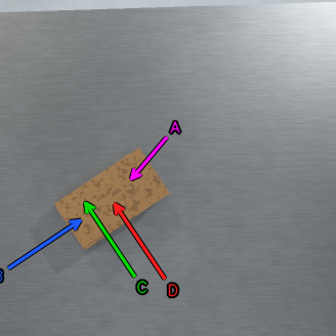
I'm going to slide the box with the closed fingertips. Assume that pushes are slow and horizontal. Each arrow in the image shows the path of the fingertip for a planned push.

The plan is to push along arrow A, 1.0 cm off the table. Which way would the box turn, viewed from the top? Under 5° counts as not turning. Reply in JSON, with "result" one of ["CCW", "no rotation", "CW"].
{"result": "no rotation"}
